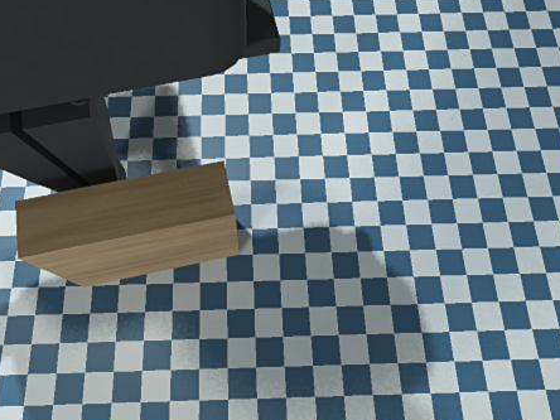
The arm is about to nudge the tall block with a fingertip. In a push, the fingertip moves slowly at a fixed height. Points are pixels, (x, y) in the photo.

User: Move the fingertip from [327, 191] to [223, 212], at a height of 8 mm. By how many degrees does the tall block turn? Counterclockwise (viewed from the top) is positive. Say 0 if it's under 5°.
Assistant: 0
